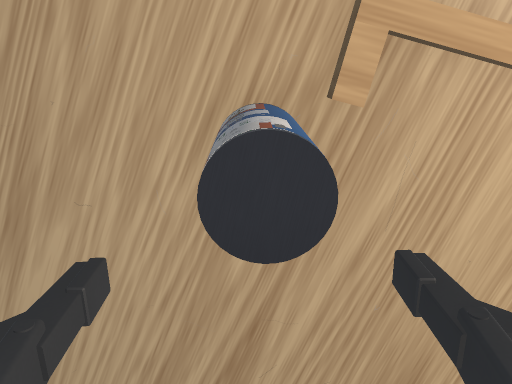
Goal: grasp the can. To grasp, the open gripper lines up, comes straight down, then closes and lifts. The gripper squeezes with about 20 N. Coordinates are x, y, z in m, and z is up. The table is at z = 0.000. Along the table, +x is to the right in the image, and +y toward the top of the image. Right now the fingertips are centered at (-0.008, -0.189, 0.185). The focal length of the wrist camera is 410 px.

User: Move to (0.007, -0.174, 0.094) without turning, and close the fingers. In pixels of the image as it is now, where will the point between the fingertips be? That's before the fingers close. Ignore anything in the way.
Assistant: (278, 159)

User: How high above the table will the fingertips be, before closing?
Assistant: 0.094 m

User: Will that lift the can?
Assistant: Yes
